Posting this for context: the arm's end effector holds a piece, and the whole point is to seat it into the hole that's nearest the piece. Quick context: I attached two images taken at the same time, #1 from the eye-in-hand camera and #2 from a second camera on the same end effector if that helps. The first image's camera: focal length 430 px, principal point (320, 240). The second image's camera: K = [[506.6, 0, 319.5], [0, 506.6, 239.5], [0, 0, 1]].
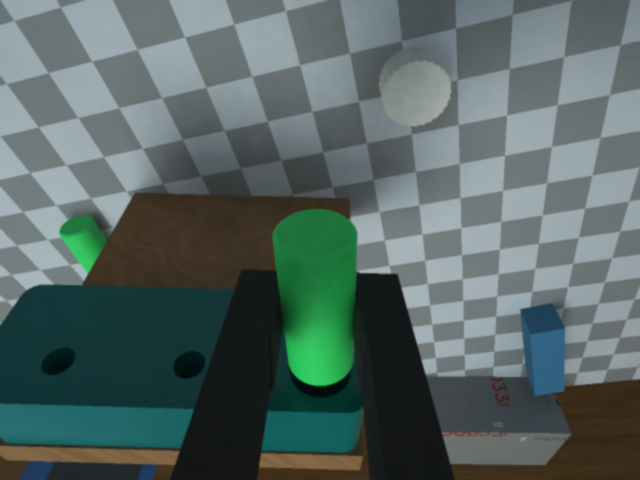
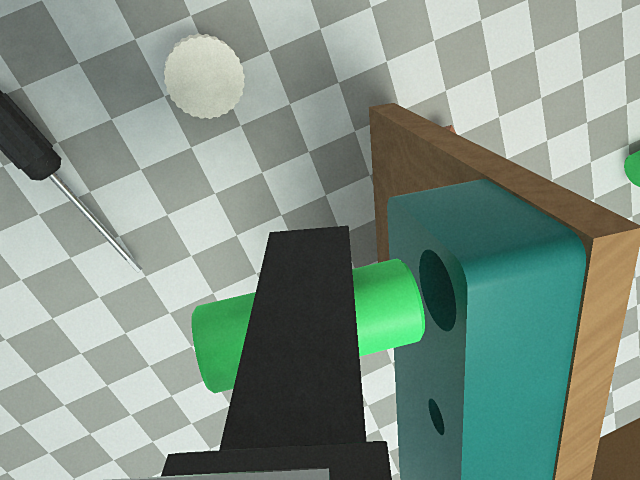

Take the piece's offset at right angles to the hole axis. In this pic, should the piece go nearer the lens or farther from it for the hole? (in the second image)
Farther
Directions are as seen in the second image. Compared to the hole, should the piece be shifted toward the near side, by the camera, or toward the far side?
Toward the far side, 1.1 mm.
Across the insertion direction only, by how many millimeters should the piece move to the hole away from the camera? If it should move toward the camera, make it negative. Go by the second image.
+1.1 mm
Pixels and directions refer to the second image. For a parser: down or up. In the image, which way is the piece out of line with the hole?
down
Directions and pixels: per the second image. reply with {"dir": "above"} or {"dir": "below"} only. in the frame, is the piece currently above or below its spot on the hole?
{"dir": "below"}
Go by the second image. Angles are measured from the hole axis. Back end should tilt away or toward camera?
toward
